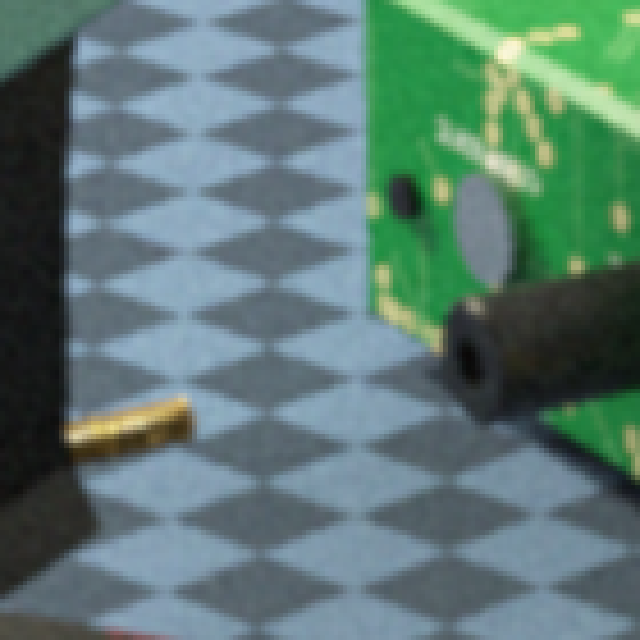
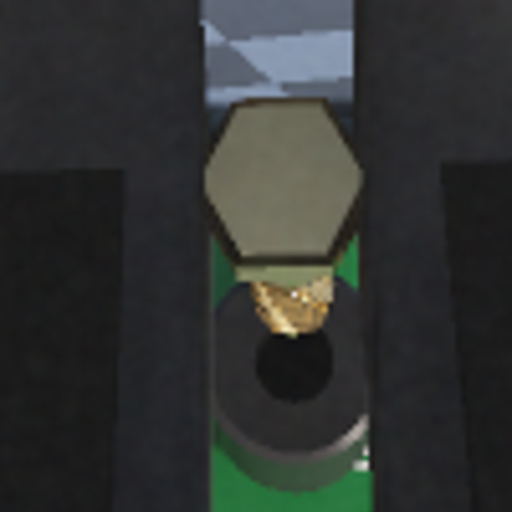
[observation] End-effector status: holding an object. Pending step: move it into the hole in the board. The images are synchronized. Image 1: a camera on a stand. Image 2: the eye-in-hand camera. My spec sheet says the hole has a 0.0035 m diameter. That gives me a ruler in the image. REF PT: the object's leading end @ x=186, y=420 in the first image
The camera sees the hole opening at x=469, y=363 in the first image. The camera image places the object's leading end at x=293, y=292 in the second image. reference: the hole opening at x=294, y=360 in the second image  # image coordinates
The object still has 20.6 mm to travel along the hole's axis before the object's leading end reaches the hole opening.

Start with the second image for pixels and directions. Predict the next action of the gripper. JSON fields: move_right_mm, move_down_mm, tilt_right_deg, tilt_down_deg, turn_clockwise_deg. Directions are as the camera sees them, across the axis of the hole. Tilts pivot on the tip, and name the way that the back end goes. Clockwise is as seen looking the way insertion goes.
{"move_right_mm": 0.0, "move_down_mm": -0.5, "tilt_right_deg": 1, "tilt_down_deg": -1, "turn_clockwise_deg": 0}

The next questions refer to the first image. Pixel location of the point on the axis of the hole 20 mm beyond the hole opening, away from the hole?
x=194, y=426

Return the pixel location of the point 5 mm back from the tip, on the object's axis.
x=116, y=435

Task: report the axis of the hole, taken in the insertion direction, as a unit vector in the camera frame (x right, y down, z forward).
[0.86, -0.26, 0.43]

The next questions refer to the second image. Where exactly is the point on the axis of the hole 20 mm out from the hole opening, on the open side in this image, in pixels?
x=293, y=279

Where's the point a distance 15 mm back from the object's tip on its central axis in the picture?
x=285, y=213

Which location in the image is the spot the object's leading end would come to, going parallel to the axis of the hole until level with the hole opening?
x=294, y=373

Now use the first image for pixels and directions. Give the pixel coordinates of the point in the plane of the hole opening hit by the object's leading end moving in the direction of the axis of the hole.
x=469, y=355

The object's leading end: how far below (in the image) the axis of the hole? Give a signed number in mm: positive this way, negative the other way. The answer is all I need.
0

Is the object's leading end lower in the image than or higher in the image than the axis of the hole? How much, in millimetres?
0 mm
